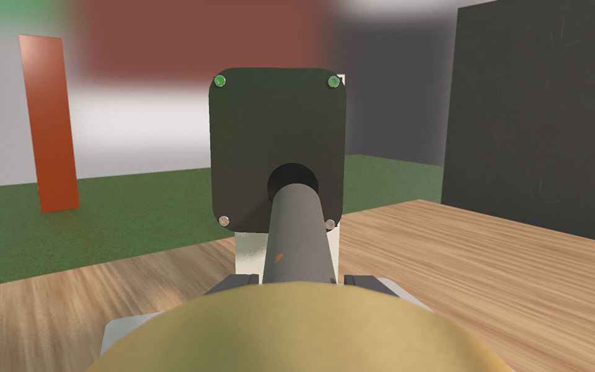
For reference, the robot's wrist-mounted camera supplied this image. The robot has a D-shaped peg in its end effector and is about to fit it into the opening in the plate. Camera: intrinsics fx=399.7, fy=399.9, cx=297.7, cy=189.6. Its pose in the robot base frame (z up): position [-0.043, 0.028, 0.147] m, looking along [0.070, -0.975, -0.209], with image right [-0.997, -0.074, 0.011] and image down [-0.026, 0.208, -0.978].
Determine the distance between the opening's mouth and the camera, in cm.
17.5 cm
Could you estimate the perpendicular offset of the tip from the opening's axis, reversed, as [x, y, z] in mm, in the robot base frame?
[2.1, 0.0, 6.9]
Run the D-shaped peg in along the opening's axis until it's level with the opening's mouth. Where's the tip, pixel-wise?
(297, 204)
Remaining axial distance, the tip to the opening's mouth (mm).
Can't tell exactly when looking along the axis: probably 0 to 17 mm. A side view would help.
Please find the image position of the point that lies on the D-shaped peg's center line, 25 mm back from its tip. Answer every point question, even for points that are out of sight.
(297, 228)
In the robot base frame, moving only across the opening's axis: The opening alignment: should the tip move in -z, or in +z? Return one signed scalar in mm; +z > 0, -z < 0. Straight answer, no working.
6.9
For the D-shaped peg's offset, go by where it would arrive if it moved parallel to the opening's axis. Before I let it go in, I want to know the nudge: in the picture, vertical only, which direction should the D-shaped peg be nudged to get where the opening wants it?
Up
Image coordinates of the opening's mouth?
(292, 188)
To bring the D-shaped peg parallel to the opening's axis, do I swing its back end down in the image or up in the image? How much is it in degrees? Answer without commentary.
6° up
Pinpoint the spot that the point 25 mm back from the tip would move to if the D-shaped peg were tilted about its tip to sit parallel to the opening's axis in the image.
(291, 222)
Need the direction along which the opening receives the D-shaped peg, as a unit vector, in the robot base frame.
[0.00, -1.00, 0.00]
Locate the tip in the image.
(296, 205)
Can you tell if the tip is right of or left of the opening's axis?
right
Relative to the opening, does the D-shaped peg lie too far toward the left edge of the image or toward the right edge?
It lies too far toward the right edge.
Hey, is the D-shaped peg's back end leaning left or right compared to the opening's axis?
right
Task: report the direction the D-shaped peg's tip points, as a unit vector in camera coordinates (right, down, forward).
[-0.01, -0.31, 0.95]
